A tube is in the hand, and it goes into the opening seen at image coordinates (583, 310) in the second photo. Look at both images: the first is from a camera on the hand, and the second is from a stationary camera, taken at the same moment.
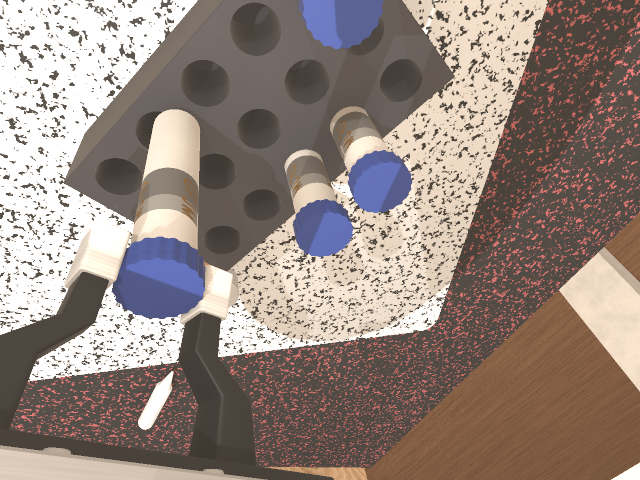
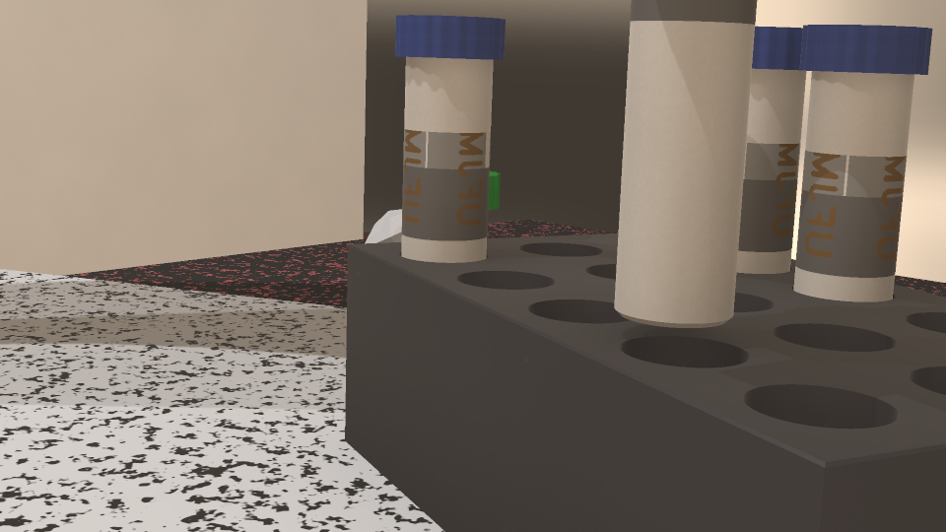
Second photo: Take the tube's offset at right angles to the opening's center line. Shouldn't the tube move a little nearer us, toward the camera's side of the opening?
No
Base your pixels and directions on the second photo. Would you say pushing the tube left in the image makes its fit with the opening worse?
No
